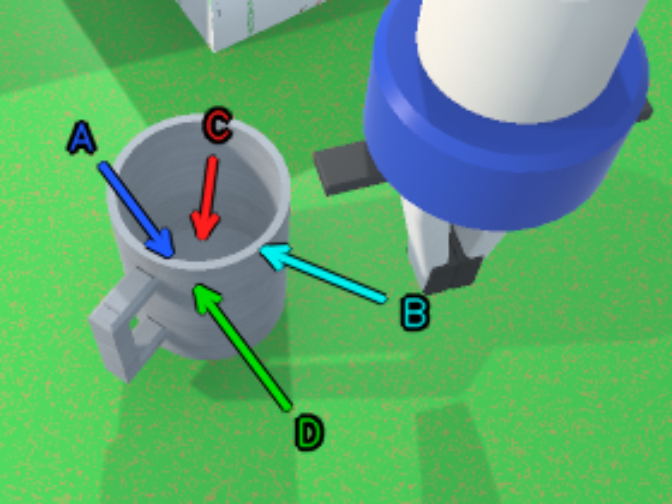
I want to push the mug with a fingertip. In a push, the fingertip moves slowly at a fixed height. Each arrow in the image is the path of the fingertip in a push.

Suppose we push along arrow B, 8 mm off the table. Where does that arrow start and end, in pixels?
From (382, 299) to (265, 250)

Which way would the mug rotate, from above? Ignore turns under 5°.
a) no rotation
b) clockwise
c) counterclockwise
c
